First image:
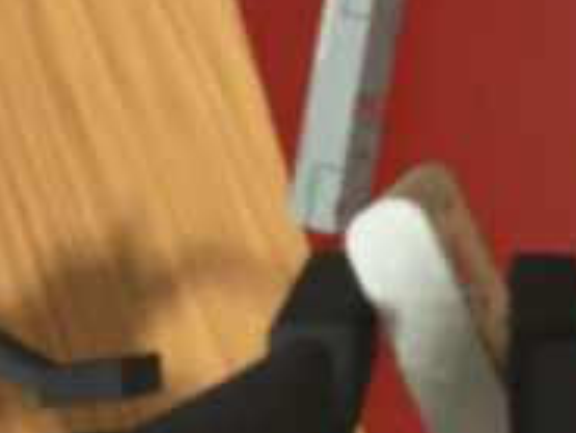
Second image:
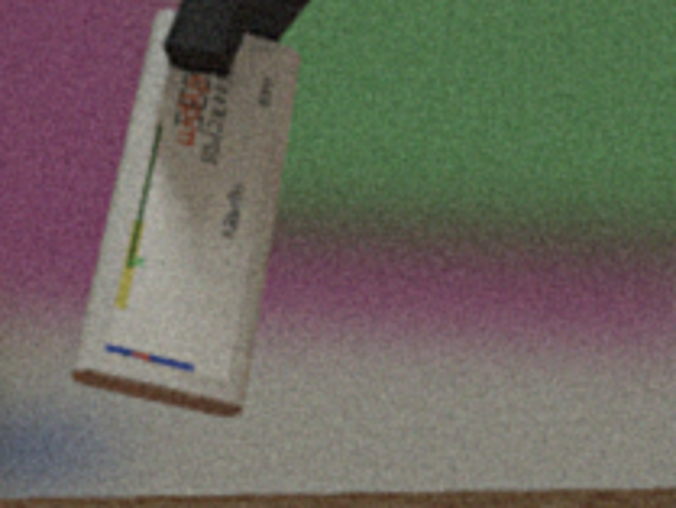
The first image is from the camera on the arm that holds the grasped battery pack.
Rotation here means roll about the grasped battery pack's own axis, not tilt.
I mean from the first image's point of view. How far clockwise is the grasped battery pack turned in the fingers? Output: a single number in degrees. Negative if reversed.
-27
